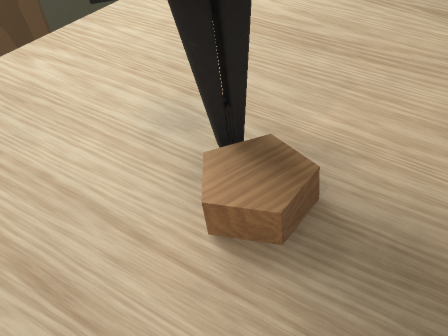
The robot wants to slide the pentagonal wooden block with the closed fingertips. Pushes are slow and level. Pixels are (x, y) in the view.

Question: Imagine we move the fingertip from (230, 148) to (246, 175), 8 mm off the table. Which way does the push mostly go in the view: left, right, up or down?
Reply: down

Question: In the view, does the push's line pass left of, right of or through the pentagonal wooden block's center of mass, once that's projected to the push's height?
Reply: Through it

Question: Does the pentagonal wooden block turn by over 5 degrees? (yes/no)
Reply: no
